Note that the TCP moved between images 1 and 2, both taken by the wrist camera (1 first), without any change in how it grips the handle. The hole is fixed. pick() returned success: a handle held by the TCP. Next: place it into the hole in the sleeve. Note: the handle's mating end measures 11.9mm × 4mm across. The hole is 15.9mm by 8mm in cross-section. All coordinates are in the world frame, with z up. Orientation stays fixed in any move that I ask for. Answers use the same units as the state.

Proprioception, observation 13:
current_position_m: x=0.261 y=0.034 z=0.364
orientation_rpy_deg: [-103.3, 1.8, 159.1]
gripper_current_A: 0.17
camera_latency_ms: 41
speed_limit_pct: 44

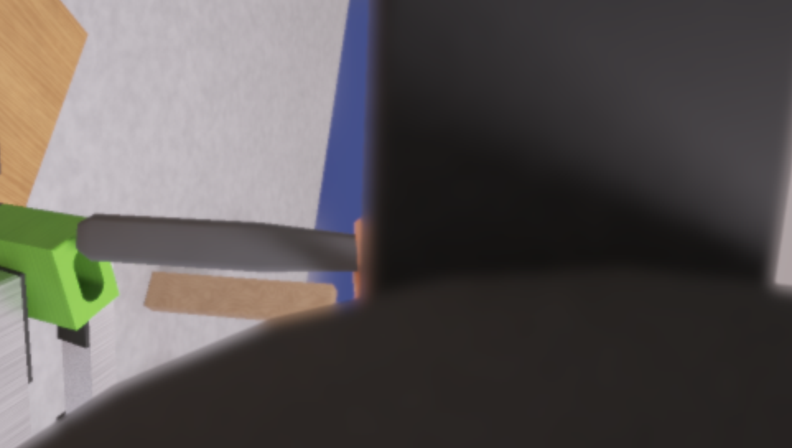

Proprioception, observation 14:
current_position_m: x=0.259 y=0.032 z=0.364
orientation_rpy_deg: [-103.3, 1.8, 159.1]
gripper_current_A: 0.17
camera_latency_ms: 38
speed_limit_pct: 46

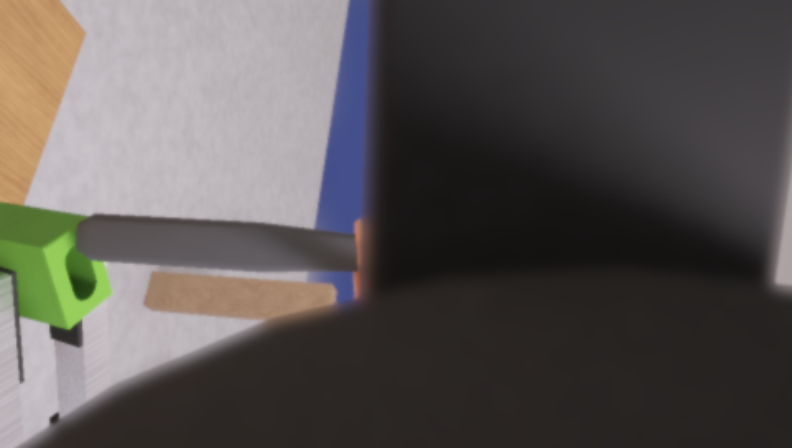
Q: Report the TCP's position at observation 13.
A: x=0.261 y=0.034 z=0.364
